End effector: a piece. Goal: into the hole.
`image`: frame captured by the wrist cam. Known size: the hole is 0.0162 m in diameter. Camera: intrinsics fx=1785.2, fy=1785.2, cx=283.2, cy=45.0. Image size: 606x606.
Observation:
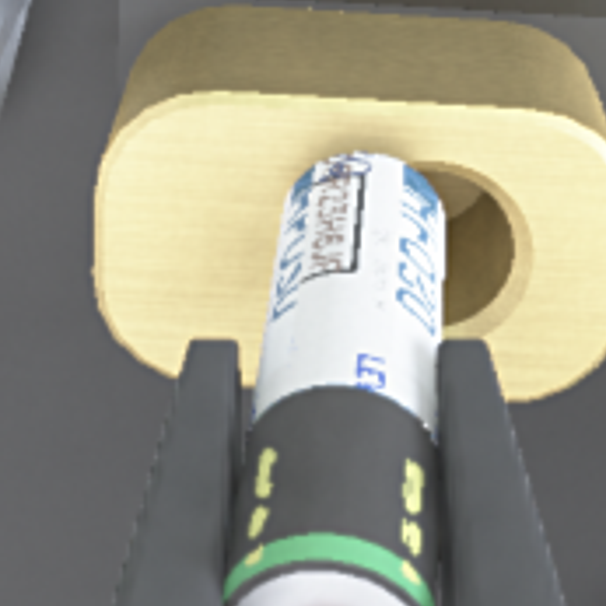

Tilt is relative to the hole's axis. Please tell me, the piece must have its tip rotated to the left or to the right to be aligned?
To the left.
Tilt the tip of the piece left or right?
Left
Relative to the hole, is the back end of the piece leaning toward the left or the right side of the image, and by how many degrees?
Toward the left side, 4 degrees
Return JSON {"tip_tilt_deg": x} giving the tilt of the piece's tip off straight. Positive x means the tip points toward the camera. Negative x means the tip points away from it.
{"tip_tilt_deg": 9}
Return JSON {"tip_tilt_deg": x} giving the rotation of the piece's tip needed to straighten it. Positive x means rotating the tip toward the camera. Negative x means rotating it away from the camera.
{"tip_tilt_deg": -9}
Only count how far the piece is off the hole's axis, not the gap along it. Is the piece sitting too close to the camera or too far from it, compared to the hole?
Too close
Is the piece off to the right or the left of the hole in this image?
The left
